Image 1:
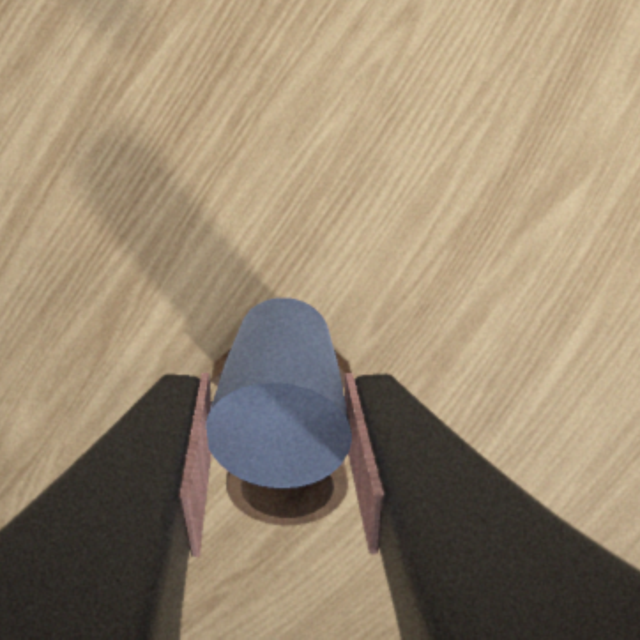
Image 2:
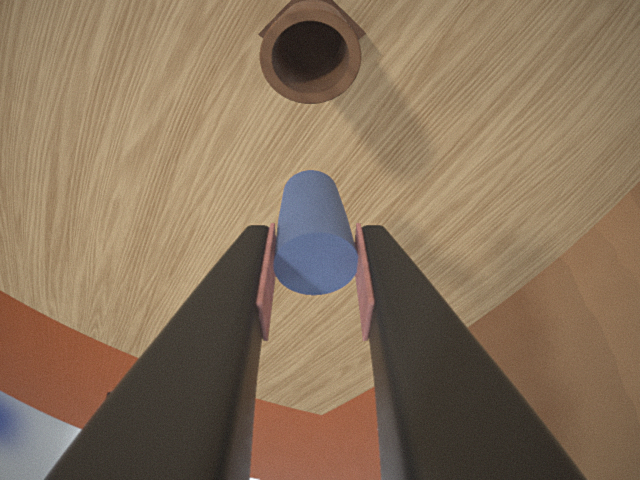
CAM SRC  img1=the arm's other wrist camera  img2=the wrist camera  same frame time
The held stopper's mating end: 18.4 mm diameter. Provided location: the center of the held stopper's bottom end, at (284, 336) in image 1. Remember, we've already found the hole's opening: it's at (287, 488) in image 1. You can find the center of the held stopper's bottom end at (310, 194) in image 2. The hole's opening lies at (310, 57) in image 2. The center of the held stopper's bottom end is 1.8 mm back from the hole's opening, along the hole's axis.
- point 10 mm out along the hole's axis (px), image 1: (289, 518)
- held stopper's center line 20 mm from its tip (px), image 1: (280, 395)
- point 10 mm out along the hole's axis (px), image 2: (309, 67)
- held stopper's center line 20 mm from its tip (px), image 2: (313, 236)
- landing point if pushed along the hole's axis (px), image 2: (310, 190)
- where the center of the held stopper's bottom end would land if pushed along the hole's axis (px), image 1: (284, 331)
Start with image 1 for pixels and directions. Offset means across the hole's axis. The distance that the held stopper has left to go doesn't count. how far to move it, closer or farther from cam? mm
farther, 39.8 mm
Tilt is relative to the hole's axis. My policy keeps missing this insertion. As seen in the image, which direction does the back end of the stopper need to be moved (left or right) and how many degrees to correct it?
Right, 3 degrees
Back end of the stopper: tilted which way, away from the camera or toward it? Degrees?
Away from the camera, 2°
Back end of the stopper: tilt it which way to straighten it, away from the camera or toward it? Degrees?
Toward the camera, 2°
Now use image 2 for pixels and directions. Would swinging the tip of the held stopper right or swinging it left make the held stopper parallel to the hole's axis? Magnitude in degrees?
3° right
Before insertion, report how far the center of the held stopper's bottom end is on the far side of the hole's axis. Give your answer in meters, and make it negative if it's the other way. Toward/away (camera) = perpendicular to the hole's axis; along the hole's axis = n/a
+0.0398
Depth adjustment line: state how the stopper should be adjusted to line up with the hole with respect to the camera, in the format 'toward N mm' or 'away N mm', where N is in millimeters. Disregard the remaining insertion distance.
toward 39.8 mm
